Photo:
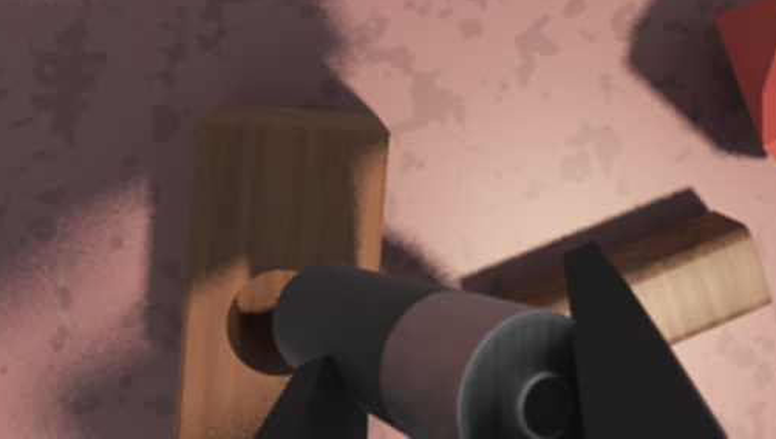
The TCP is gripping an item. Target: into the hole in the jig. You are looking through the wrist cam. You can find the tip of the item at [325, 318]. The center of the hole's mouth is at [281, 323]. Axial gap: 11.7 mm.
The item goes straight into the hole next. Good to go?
Not yet. Tilt the item's tail end 18.0 degrees left and 10.4 degrees farther from the camera, pivoting on its tip. Move the item 7.5 mm left and 4.8 mm farther from the camera. Then slide it straight in.
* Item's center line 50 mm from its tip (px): [469, 375]
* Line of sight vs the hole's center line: 18.3 degrees
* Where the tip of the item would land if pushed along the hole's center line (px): [325, 297]
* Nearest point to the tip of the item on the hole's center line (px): [278, 346]
